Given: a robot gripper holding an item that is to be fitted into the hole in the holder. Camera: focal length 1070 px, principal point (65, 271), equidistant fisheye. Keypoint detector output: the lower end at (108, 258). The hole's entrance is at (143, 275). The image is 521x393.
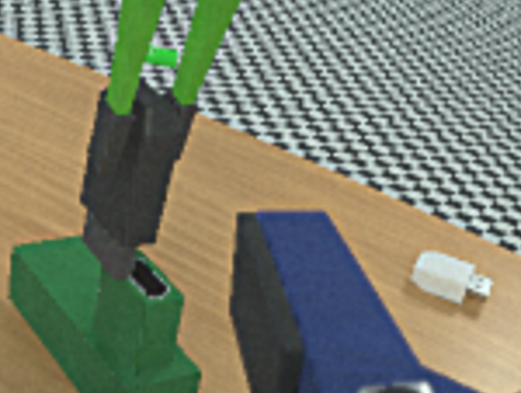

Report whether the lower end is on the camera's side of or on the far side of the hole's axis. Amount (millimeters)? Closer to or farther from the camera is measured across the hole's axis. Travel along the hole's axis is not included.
1 mm to the far side

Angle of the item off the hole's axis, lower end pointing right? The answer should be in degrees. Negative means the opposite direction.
-4

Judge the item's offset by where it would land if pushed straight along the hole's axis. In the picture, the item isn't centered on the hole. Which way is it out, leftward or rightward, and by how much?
Leftward, 11 mm

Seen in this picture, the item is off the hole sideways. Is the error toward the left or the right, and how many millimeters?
Toward the left, 11 mm

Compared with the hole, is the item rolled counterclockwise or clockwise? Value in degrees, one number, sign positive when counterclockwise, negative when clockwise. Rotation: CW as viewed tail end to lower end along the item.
0

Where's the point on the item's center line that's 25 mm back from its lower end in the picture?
(124, 184)

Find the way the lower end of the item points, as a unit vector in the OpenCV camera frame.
[-0.16, 0.83, 0.53]

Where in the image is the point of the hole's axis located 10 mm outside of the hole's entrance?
(147, 246)

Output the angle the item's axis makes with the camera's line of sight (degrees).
59

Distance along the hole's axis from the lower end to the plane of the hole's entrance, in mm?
3 mm

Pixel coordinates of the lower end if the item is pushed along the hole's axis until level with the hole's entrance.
(107, 267)

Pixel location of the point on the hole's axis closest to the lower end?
(144, 266)
